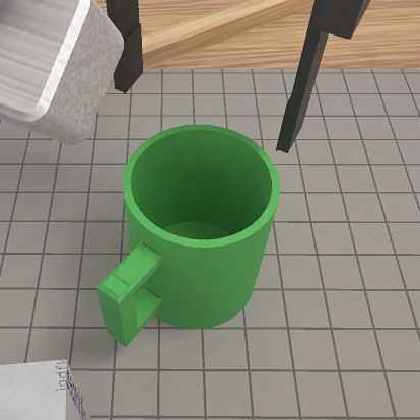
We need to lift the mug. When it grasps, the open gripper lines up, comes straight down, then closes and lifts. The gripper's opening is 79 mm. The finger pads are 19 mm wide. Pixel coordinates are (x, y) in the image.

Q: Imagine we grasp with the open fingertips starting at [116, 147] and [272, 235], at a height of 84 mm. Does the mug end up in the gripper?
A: No.
